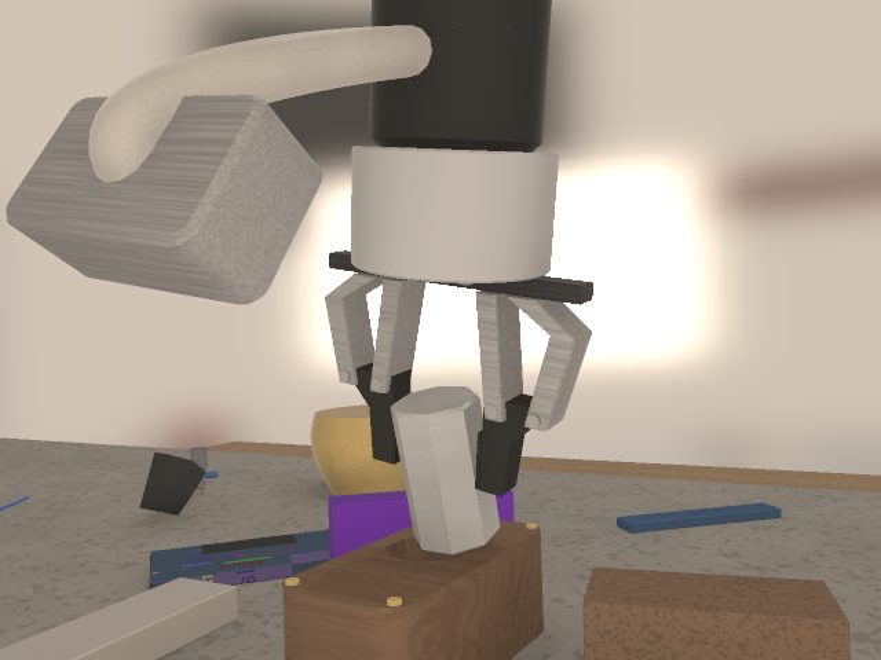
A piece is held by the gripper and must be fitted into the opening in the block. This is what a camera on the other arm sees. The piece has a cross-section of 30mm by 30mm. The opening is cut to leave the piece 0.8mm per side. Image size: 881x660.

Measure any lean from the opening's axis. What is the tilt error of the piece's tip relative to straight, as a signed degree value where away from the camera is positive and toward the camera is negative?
+13.8°
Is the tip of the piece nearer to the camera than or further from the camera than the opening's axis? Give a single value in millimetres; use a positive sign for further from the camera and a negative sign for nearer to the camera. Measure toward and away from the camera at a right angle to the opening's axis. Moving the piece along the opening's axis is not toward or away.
4
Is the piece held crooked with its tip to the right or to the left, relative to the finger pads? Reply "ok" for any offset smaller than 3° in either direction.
Right
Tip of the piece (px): x=457, y=533
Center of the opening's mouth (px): x=430, y=547
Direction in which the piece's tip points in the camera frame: [0.16, 0.96, 0.23]
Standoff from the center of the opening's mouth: 4 mm
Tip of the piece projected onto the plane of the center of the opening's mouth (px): x=457, y=544
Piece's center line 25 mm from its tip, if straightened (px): x=455, y=466
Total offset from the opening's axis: 11 mm
